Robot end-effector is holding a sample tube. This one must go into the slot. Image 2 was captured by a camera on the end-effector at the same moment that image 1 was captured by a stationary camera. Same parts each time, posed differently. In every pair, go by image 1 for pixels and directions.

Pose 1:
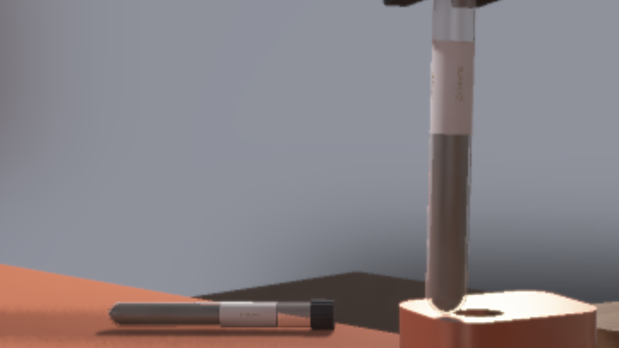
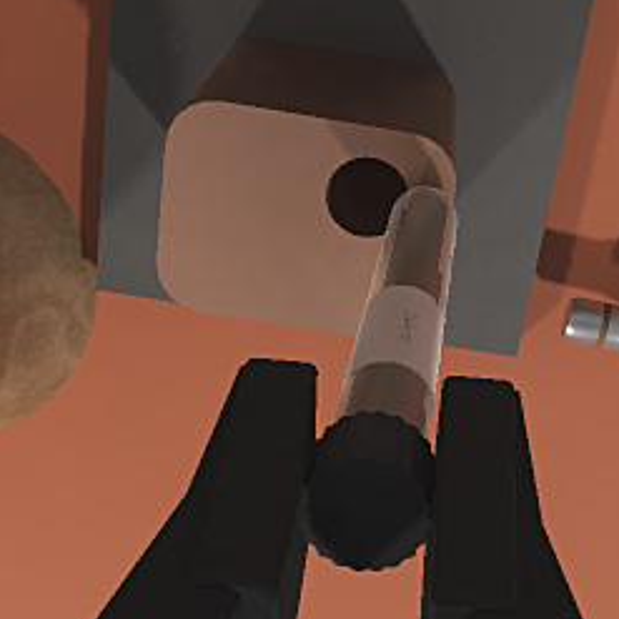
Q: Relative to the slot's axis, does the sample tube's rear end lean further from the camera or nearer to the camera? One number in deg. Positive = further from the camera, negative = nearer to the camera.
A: 2
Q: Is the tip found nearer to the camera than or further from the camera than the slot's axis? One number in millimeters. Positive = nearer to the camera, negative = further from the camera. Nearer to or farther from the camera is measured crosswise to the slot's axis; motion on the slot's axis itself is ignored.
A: 5
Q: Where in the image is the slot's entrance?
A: (479, 313)

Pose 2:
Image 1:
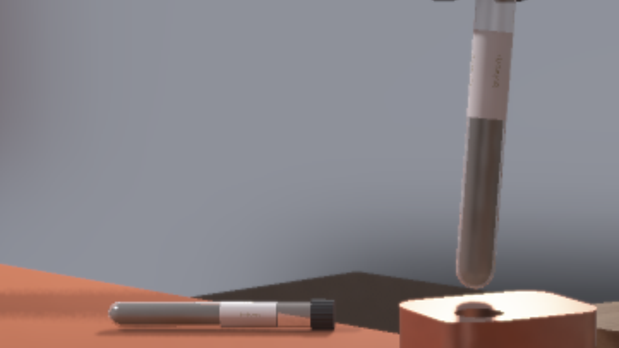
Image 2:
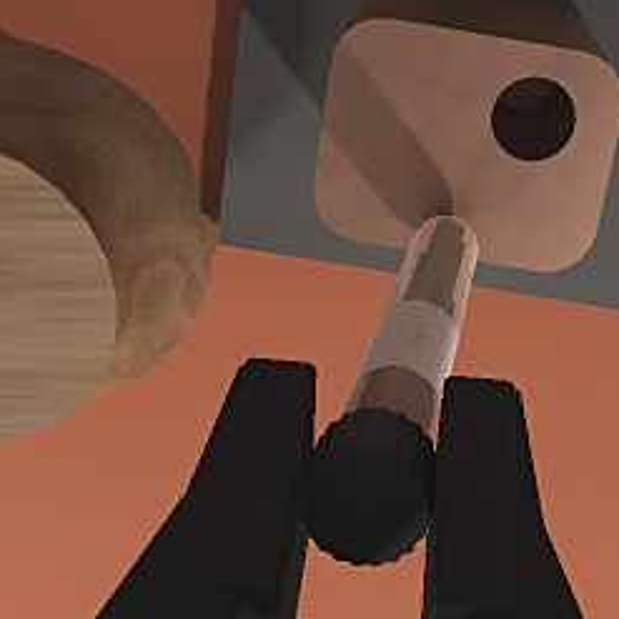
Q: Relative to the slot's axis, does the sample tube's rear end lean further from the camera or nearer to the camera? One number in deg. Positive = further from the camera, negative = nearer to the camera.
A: 2
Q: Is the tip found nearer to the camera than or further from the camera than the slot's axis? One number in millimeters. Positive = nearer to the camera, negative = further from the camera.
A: -25
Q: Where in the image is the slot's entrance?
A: (479, 313)

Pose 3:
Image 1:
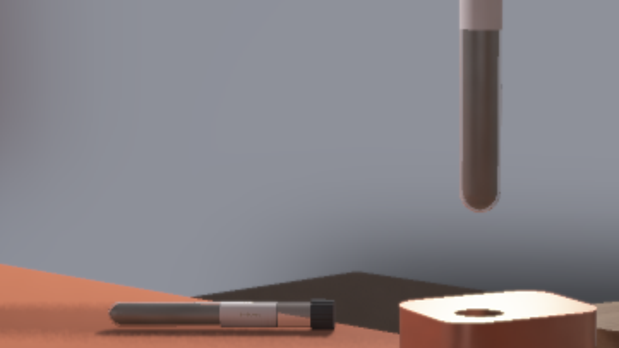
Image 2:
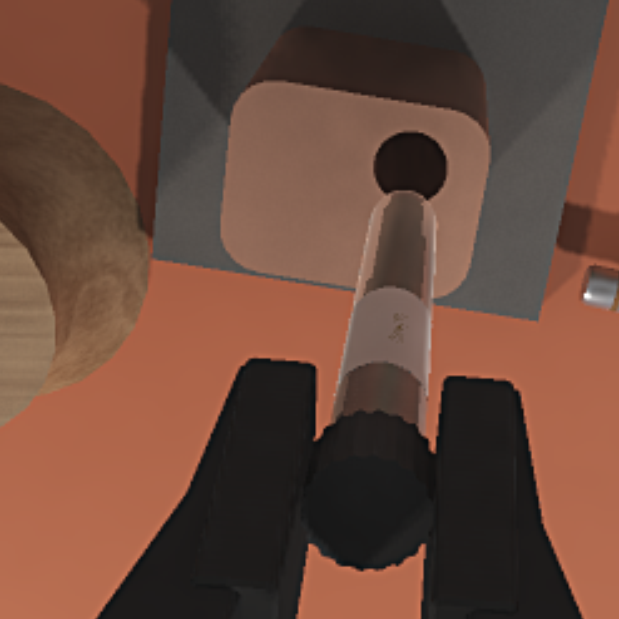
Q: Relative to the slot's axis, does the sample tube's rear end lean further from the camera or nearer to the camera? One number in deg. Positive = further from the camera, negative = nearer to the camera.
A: 0
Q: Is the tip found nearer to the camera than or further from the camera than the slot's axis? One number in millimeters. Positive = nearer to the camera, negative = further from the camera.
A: 0
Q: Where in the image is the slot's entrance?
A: (479, 313)
